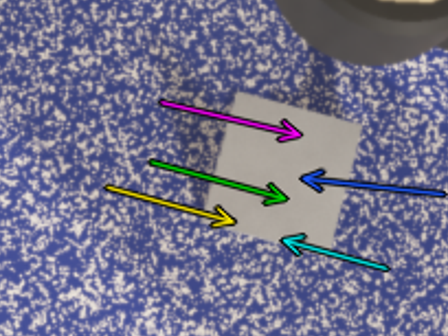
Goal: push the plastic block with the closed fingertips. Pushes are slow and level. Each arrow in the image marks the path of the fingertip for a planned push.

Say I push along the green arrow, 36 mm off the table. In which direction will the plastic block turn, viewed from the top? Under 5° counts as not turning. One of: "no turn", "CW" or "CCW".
CCW
